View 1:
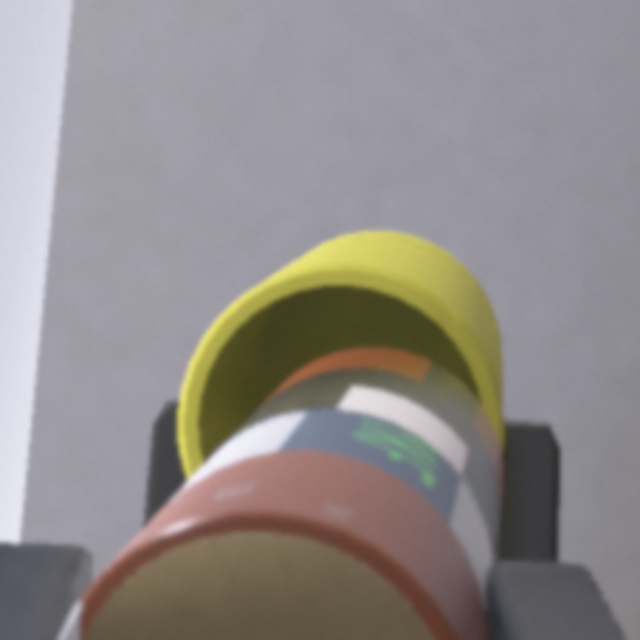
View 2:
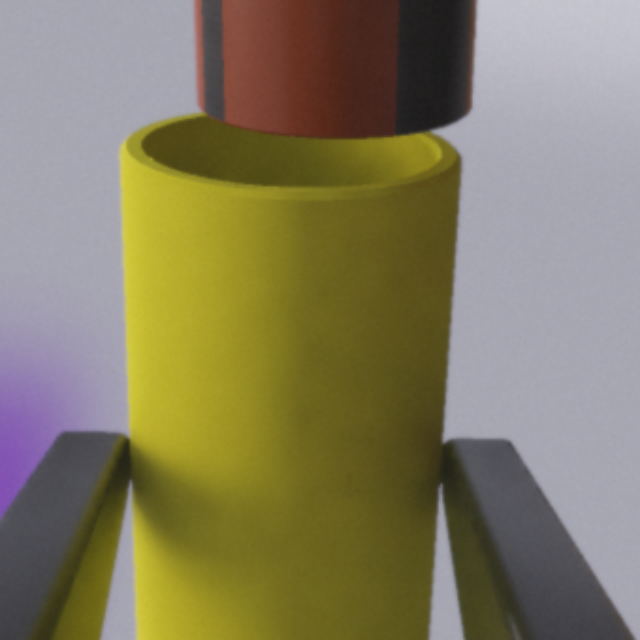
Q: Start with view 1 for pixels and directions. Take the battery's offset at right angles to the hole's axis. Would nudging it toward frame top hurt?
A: No
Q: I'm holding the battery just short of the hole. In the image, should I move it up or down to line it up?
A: up
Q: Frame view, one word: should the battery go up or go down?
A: up
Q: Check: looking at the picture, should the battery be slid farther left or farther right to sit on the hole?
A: Farther left
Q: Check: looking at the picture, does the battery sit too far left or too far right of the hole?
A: Too far right
